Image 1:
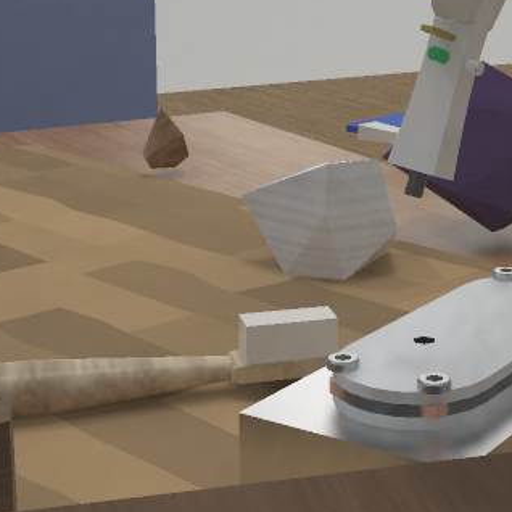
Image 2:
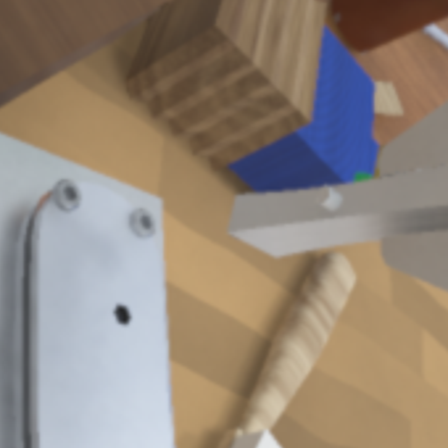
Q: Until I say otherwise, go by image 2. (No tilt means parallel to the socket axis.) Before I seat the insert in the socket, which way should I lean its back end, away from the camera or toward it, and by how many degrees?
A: Away from the camera, by 15 degrees.
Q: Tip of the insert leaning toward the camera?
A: No
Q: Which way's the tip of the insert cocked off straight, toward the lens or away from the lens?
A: Away
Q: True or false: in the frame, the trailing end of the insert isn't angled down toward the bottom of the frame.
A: False
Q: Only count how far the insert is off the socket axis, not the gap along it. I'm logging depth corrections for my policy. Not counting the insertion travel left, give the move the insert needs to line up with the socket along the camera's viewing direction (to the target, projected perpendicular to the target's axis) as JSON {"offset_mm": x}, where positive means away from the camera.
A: {"offset_mm": -2}
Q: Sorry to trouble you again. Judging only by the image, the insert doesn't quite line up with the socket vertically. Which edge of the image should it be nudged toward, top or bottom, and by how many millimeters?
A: Bottom, 6 mm
